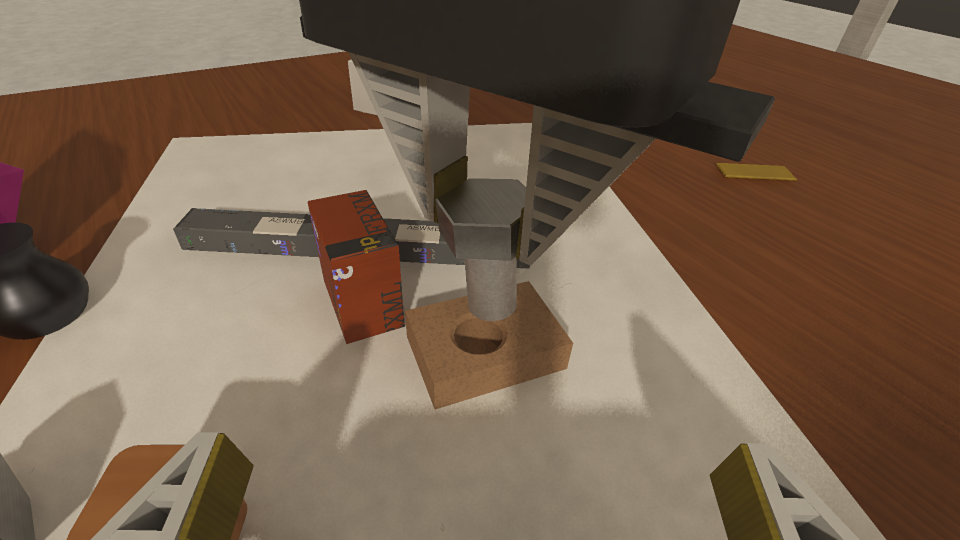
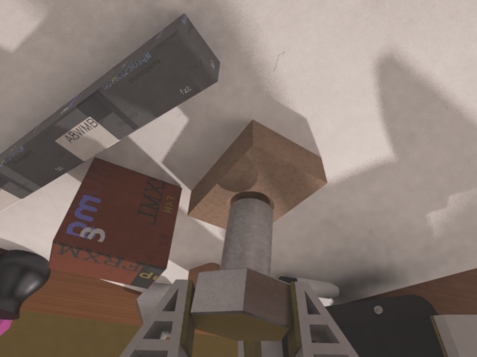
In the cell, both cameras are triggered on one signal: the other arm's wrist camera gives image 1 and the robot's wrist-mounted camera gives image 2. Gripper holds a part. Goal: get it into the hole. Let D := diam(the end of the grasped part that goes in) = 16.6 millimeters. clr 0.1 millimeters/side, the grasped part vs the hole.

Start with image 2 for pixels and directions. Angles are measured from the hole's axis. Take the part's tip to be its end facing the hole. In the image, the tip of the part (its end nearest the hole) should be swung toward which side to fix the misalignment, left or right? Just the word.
left
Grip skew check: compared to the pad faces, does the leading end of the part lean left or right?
Right
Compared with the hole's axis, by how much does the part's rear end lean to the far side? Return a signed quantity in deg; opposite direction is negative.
1.1
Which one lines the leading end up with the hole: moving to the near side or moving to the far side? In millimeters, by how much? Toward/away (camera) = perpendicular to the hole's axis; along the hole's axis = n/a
7.3 mm to the far side
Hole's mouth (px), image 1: (478, 332)
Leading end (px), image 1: (492, 306)
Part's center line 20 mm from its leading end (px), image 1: (490, 259)
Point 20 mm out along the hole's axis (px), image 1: (481, 289)
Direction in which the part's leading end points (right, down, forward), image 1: [0.05, 0.79, 0.61]
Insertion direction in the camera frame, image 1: [-0.04, 0.77, 0.64]
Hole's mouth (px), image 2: (250, 206)
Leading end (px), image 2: (251, 209)
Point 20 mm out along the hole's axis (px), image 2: (250, 250)
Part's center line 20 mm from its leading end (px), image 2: (246, 258)
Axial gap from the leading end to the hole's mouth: 6.8 mm
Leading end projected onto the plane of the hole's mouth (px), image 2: (251, 195)
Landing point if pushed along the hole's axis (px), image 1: (491, 320)
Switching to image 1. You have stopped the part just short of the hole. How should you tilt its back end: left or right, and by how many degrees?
Right, 5.3°
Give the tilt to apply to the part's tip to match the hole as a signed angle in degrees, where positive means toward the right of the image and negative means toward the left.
-5.3°
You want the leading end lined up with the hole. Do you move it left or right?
Left
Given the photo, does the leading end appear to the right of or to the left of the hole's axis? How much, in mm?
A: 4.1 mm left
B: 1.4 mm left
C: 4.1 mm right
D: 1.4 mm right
C
